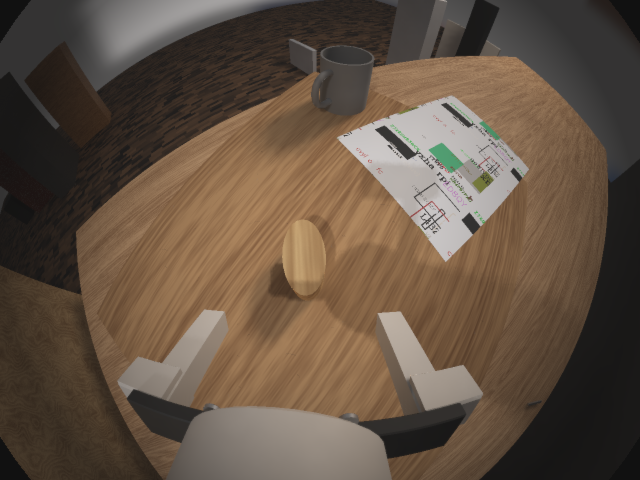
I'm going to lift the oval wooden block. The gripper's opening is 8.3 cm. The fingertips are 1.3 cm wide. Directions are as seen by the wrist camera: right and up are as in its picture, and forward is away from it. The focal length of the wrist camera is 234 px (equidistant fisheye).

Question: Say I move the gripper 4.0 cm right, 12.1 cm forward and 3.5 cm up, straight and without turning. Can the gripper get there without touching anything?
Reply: No.

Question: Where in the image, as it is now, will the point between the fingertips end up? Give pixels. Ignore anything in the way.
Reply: (348, 249)
